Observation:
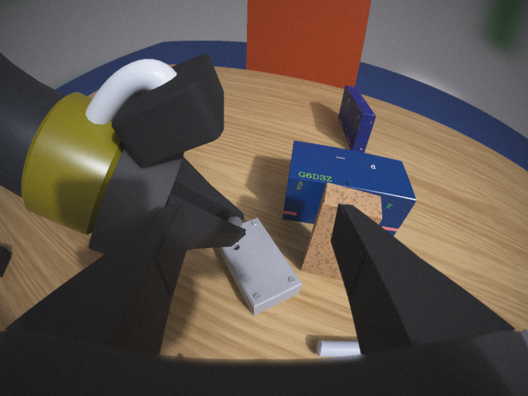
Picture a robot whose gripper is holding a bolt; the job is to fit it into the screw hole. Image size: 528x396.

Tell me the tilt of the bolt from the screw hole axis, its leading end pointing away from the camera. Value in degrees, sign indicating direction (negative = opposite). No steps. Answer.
0
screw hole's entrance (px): [235, 246]
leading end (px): [236, 241]
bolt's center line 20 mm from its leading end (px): [234, 223]
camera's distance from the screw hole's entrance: 18.2 cm
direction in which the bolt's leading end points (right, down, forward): [-0.03, 0.66, 0.75]
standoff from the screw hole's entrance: 7 mm
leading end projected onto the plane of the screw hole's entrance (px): [236, 246]
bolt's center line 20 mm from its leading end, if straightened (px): [234, 223]
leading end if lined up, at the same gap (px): [235, 241]
